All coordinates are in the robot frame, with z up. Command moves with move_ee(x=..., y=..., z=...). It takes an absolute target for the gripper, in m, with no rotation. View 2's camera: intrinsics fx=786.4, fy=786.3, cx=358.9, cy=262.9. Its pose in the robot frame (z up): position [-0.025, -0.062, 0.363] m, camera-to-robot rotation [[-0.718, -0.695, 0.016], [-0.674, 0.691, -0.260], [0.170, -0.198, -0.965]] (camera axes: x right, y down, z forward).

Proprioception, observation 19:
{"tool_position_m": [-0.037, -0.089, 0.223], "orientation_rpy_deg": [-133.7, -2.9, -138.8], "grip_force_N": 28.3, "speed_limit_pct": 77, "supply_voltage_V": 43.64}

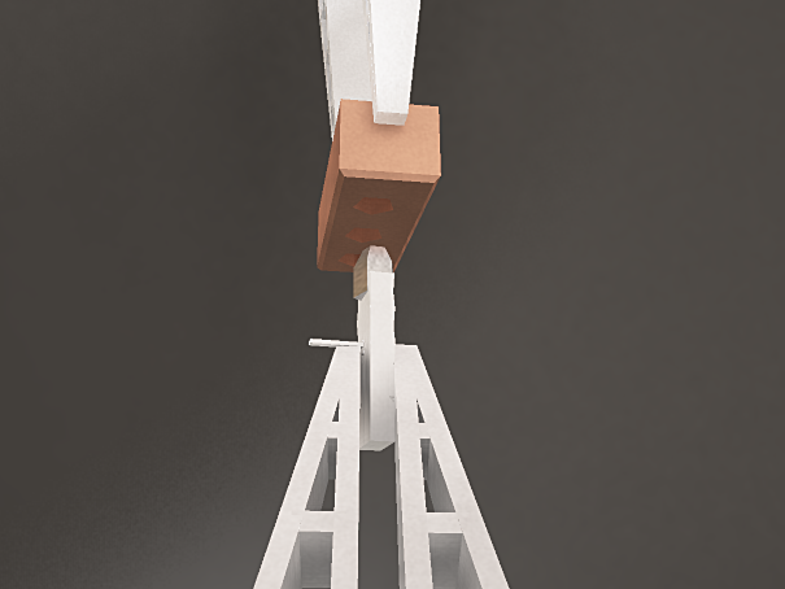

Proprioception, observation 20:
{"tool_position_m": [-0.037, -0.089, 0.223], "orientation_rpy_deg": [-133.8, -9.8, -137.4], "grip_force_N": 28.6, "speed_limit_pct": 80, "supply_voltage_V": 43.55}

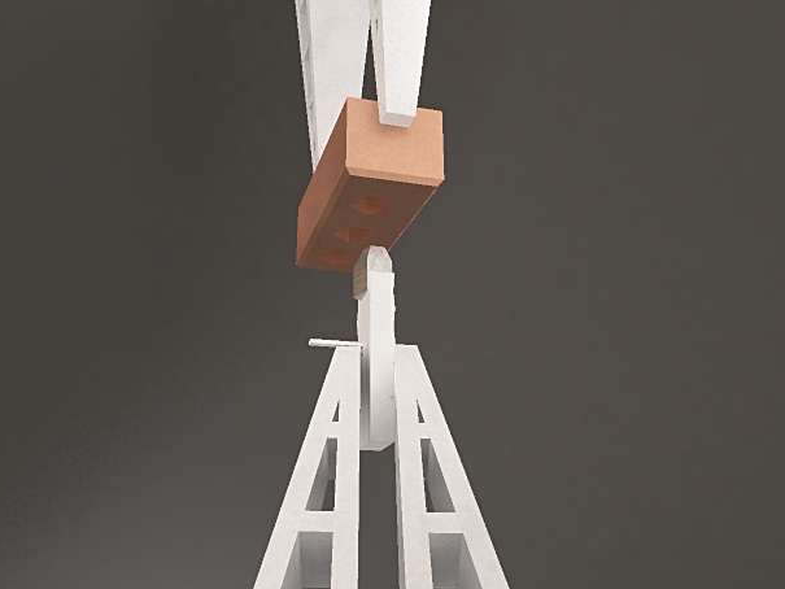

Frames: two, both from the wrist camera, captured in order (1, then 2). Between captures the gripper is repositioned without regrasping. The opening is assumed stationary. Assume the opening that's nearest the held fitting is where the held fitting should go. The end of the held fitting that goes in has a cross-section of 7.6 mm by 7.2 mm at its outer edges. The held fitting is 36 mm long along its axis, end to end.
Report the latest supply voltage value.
43.55 V

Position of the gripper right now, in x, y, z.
[-0.037, -0.089, 0.223]

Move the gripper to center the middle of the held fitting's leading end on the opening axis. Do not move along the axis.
move_ee(x=-0.038, y=-0.089, z=0.219)
